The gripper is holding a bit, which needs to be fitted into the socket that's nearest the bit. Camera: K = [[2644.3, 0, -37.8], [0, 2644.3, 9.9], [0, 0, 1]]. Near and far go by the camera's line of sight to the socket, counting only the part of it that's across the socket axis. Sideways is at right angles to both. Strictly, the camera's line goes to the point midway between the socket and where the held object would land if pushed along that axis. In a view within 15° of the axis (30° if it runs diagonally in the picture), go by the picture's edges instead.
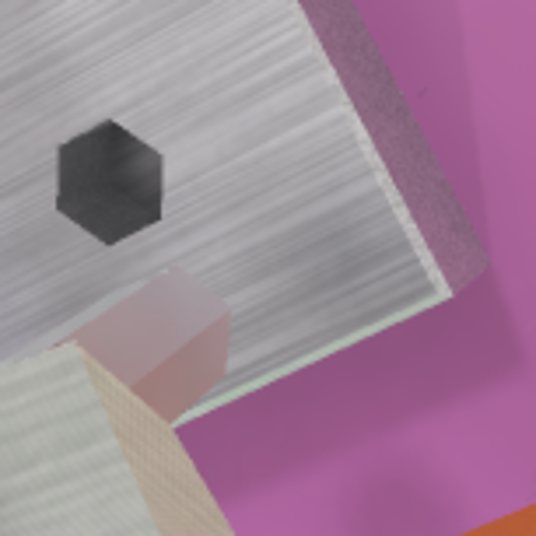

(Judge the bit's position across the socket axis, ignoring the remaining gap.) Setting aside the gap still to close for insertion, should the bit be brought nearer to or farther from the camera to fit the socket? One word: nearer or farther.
farther
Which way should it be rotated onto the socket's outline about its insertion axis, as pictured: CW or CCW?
CCW
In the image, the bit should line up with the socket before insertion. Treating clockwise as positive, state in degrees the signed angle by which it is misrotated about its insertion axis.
+4°
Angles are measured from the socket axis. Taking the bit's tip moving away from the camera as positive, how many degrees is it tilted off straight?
7°
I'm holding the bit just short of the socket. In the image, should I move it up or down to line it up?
up
